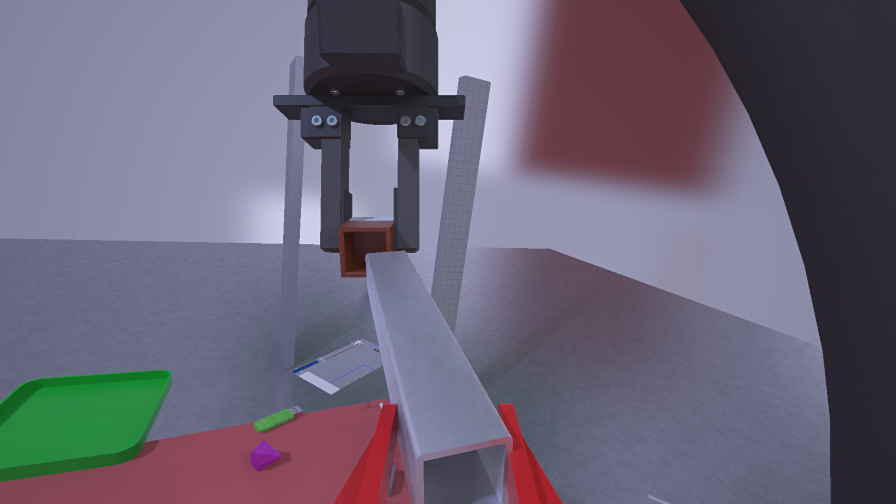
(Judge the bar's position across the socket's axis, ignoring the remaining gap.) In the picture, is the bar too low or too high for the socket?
It's too low in the picture.
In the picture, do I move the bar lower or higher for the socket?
Move it higher in the picture.
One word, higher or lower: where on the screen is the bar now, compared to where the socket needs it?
lower
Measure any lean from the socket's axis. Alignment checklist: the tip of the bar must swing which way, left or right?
right
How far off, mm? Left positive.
-11.5 mm
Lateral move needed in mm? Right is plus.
-11.5 mm
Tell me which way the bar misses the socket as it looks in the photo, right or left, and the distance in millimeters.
Right, 11.5 millimeters
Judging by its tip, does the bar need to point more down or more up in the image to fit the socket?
down
